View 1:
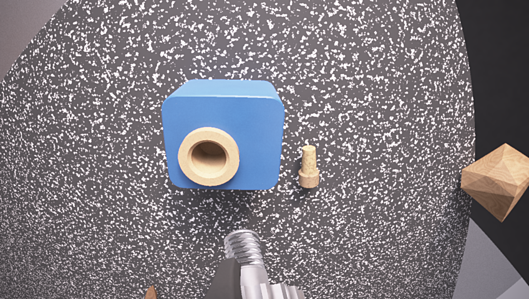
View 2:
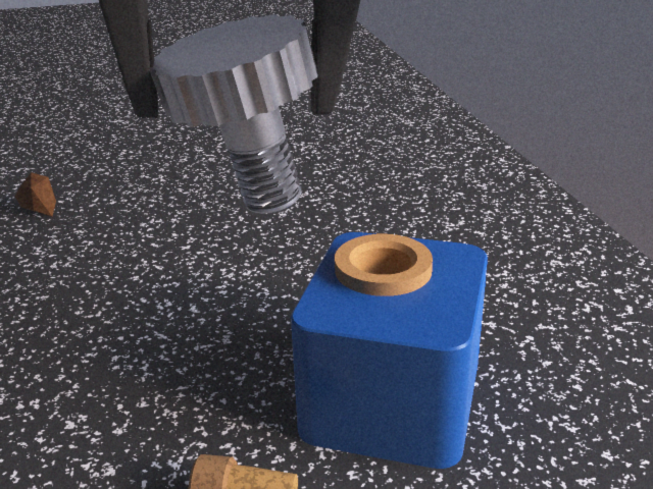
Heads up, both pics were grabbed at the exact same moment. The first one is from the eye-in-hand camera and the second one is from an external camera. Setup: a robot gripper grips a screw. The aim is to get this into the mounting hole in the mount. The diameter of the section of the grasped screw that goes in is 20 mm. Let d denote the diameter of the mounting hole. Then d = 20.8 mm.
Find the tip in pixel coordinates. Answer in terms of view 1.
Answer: [241, 239]
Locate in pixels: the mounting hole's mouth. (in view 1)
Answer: [208, 159]
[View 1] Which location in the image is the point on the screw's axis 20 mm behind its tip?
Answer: [246, 270]
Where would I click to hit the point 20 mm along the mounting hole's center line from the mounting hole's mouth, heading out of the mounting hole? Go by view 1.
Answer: [203, 178]
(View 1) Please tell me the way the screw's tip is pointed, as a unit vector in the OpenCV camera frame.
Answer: [-0.18, -0.57, 0.80]
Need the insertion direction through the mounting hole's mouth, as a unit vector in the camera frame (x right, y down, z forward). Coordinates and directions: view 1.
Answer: [-0.07, -0.43, 0.90]
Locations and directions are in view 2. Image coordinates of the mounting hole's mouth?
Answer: [383, 256]
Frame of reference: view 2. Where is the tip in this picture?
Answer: [273, 198]
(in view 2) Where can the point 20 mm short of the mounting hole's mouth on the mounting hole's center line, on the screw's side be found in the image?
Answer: [383, 207]
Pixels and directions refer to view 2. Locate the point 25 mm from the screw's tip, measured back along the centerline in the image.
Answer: [253, 131]
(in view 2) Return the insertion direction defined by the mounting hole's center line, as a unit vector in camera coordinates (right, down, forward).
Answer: [0.03, 0.87, 0.49]
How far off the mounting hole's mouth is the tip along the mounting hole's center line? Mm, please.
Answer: 29 mm
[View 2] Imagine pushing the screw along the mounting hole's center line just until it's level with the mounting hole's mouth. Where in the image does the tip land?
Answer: [279, 273]
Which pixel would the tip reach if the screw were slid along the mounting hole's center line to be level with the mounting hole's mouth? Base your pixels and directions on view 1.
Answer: [242, 206]
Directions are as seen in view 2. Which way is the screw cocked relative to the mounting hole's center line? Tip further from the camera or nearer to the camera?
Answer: further
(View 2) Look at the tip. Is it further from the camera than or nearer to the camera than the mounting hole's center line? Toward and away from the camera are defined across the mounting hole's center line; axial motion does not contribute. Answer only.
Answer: nearer
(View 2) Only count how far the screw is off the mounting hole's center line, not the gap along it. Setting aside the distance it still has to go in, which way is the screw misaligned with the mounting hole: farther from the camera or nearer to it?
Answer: Nearer
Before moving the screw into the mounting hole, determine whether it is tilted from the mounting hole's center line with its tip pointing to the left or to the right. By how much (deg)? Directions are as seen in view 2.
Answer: right, 10.9 degrees
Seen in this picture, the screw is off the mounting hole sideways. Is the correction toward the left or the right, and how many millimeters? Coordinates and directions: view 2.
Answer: Toward the right, 38 mm
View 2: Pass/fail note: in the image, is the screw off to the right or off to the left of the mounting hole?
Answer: Off to the left
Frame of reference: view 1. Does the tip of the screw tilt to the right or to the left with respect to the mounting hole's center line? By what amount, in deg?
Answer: left, 8.0 degrees
